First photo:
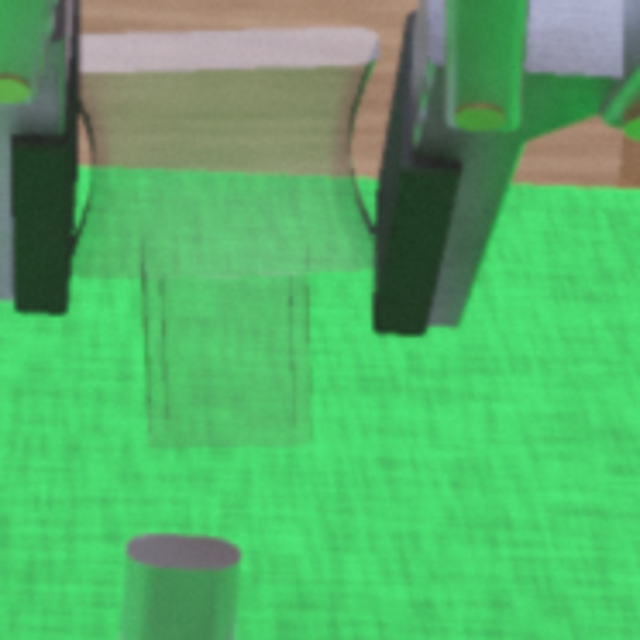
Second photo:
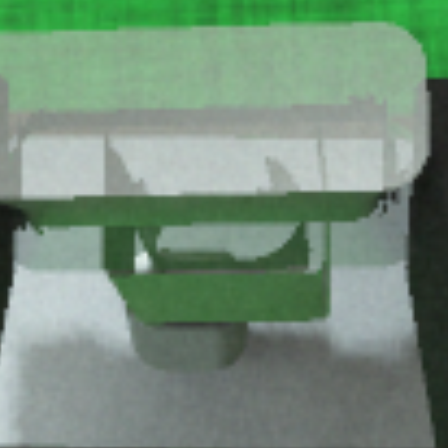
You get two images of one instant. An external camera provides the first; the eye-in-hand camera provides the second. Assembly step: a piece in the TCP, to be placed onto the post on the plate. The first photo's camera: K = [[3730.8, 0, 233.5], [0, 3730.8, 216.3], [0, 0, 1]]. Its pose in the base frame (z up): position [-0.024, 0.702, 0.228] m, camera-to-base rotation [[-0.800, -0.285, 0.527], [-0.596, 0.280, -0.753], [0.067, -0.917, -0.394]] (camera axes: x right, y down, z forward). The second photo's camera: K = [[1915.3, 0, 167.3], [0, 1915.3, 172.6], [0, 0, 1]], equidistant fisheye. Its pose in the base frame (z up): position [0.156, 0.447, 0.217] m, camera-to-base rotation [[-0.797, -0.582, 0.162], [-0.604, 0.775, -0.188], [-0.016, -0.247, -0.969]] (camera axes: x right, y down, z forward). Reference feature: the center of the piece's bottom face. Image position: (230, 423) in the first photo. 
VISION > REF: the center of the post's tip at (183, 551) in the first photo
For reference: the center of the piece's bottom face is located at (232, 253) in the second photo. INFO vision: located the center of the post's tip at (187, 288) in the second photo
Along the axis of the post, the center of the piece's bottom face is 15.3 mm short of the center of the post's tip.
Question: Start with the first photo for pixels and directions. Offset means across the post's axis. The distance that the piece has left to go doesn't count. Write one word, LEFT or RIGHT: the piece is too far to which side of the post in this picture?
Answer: RIGHT

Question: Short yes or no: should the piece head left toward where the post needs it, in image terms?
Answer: Yes

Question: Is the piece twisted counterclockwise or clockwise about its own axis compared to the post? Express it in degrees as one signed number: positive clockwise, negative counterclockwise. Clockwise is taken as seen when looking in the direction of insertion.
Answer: 0

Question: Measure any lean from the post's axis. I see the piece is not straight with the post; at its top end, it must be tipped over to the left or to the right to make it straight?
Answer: It must be tipped to the right.

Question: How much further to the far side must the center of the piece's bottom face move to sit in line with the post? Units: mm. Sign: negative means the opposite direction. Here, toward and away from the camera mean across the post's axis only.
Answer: -0.3
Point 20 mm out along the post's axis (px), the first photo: (195, 380)
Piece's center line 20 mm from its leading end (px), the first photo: (224, 244)
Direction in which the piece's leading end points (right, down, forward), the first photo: [0.03, 0.93, 0.37]
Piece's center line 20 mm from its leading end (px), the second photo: (211, 193)
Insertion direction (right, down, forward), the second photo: [0.02, 0.25, 0.97]
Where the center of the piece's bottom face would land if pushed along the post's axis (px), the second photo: (229, 287)
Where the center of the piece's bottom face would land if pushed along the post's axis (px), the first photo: (220, 552)
